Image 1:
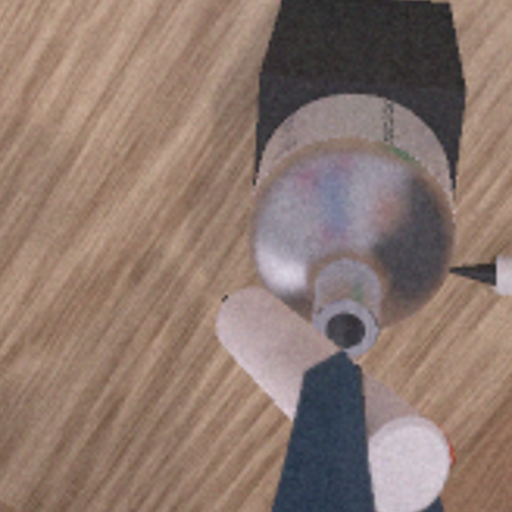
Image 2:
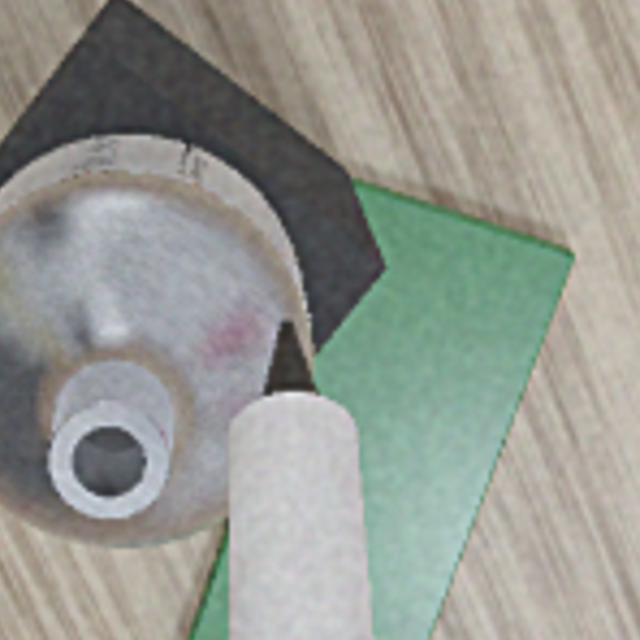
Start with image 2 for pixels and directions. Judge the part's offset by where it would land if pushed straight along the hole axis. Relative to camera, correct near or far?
Far

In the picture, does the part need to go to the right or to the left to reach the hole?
It needs to go to the left.

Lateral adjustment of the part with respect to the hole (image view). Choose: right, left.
Left

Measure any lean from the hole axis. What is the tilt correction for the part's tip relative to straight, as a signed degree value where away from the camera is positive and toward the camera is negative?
+29°
